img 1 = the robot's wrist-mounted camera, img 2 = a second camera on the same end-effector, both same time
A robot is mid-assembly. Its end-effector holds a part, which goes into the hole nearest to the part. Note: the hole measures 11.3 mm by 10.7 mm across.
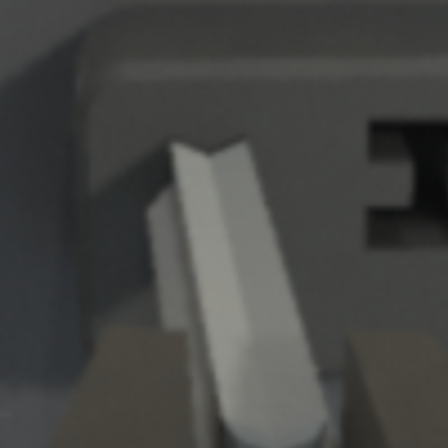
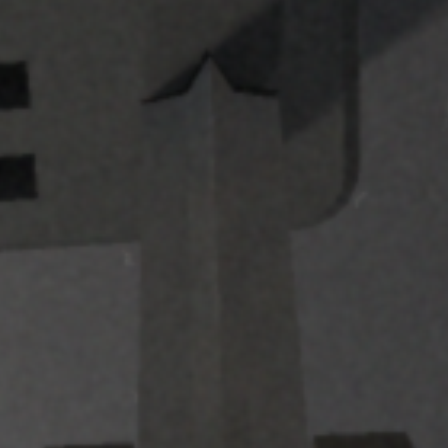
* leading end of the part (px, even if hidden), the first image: (207,188)
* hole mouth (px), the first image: (207,187)
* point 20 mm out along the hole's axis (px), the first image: (212,253)
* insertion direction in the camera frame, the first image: [-0.01, -0.40, 0.92]
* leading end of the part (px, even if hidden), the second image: (210,118)
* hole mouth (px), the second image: (209,117)
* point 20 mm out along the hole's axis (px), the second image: (223,224)
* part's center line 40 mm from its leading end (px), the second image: (219,362)
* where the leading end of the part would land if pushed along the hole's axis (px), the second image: (210,117)
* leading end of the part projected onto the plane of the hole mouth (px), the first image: (206,187)
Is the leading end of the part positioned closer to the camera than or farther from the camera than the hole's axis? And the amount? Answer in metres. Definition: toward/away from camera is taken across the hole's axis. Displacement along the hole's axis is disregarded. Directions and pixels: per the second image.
0.0000 m
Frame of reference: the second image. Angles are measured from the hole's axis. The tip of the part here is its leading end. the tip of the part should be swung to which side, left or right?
left
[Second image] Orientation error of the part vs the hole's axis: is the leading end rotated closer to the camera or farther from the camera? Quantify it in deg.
closer, 1°
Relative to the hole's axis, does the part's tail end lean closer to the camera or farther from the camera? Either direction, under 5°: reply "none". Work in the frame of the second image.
none
